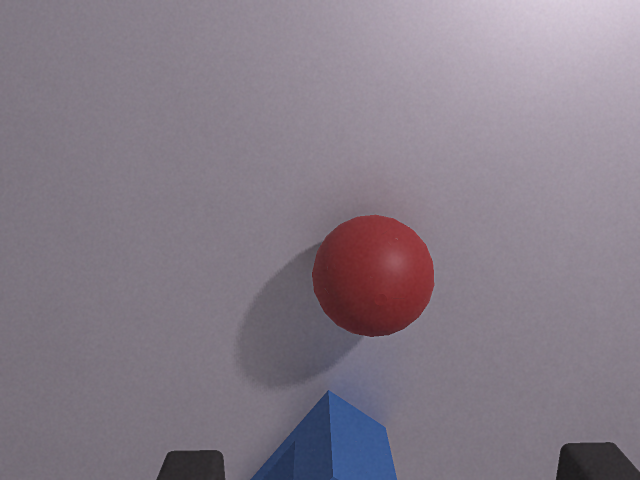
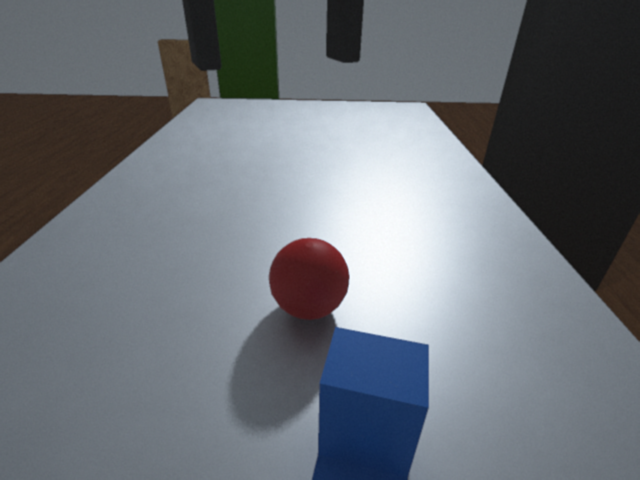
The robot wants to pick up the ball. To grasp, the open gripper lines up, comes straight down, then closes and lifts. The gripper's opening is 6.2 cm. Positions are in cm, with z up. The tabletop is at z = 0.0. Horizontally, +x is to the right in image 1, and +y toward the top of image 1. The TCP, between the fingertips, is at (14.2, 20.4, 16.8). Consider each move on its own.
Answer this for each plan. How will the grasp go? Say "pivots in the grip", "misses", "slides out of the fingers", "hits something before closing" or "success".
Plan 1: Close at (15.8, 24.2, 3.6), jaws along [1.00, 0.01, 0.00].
misses
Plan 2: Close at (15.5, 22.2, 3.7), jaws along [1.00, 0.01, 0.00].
slides out of the fingers
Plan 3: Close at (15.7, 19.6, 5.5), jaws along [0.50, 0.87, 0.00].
slides out of the fingers
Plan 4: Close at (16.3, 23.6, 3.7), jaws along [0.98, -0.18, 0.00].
misses
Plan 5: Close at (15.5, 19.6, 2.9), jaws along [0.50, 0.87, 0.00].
success
